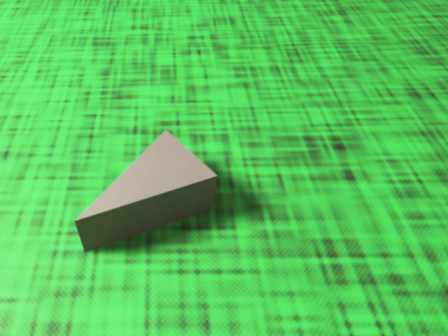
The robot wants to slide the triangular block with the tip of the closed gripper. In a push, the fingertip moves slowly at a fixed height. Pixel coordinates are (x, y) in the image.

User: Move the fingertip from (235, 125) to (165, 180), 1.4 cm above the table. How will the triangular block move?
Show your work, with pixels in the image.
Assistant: In the image, it goes mostly left.
The center of mass is at (156, 189).
The push's line passes through the center of mass.
Pushing left, through the center of mass, slides it with almost no turn.
Answer: It slides along with almost no turn.
